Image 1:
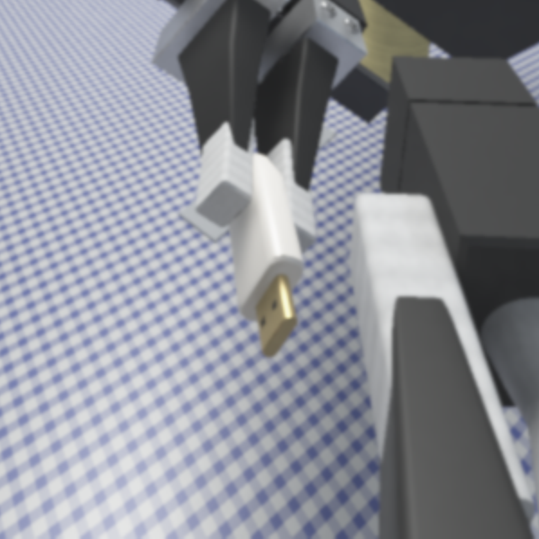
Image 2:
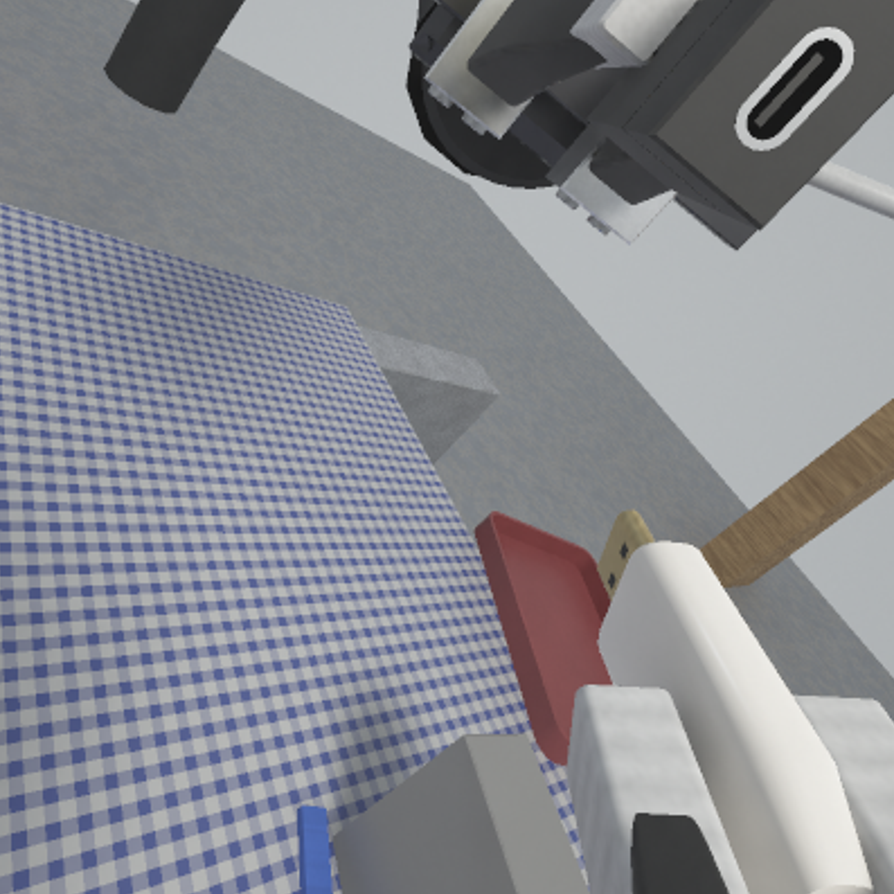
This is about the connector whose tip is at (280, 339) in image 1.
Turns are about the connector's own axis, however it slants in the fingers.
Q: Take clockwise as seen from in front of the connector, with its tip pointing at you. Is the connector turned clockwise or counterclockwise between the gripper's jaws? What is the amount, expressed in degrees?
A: 10.0° counterclockwise
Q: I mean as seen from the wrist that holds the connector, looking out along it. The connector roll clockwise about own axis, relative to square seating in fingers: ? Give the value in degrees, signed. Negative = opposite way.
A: 10.0
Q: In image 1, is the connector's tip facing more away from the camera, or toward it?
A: toward
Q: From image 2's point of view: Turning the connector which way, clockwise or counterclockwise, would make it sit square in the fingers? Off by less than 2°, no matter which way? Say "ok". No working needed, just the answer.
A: counterclockwise
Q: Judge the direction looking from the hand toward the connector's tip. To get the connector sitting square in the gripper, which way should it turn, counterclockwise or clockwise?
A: counterclockwise
